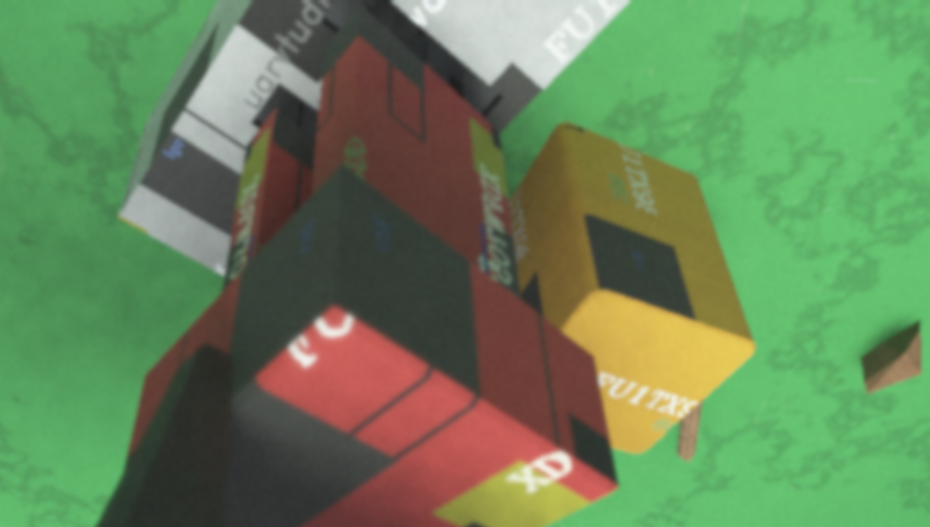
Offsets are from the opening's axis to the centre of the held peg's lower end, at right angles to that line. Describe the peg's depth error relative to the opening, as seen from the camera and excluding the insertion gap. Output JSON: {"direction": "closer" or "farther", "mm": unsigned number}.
{"direction": "farther", "mm": 2.0}
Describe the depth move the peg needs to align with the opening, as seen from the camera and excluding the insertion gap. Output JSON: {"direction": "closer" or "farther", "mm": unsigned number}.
{"direction": "closer", "mm": 2.0}
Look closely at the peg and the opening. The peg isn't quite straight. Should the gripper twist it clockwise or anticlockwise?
anticlockwise
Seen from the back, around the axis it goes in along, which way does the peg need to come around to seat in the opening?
Counterclockwise
